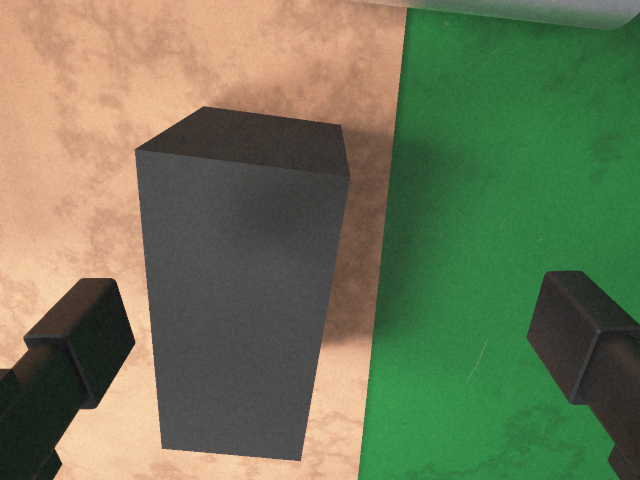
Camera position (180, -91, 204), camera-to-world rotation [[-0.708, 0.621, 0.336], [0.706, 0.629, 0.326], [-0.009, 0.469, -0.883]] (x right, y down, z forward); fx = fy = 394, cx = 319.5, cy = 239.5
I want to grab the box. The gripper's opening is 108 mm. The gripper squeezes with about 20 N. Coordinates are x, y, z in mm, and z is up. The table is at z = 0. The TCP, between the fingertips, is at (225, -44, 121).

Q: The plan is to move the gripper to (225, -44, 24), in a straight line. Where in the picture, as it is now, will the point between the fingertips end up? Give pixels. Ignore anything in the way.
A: (326, 184)

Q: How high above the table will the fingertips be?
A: 24 mm

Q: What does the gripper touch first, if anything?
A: The box

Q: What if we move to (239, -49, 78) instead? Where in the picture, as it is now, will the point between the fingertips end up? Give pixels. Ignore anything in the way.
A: (291, 249)

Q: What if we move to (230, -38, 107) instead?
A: (331, 301)

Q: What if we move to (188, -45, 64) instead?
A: (400, 151)
